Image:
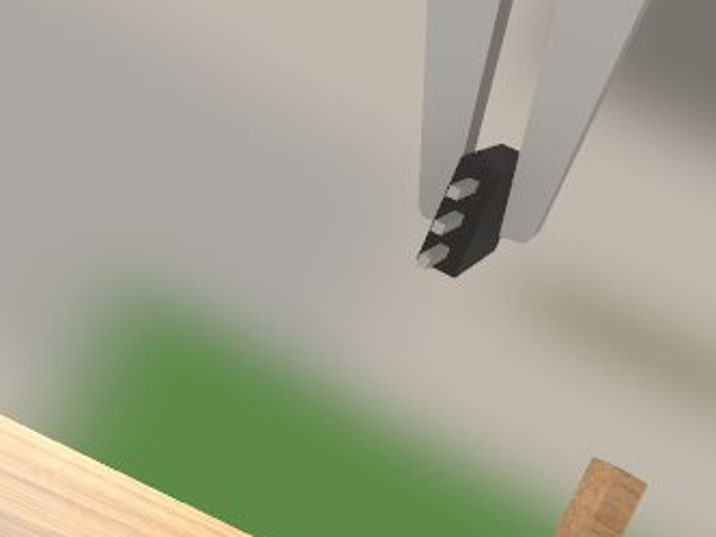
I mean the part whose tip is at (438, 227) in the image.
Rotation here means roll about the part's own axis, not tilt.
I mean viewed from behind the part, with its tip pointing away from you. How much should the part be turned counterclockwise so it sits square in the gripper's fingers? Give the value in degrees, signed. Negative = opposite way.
-10
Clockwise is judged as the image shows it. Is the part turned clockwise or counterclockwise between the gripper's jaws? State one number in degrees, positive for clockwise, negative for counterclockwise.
10
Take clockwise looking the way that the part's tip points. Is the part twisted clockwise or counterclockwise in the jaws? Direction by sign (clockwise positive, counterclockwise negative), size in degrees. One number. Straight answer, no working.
-10
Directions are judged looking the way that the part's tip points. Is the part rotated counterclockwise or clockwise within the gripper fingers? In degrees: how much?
Counterclockwise, 10 degrees
